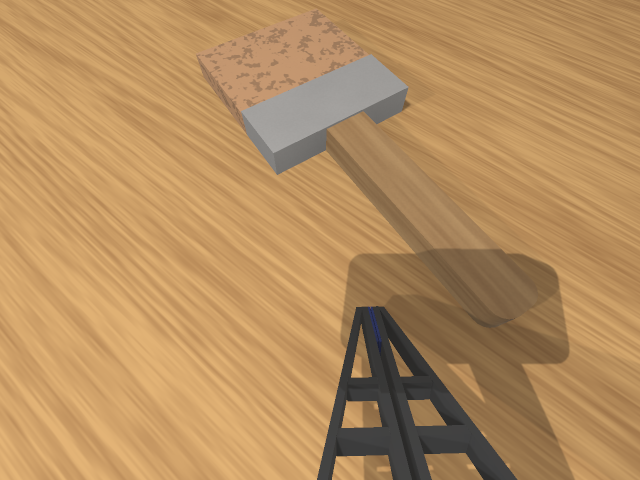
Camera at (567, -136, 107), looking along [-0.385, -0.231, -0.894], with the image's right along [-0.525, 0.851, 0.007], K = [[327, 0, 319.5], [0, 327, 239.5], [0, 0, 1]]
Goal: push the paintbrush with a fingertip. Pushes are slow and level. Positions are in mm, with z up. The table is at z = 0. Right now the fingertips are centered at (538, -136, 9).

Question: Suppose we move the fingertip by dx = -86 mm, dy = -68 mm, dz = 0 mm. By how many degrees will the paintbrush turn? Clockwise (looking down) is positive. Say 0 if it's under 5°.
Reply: 0

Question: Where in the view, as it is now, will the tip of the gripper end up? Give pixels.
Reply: (324, 74)

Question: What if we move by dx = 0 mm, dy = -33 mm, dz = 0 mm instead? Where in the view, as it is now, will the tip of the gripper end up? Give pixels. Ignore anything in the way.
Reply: (280, 261)
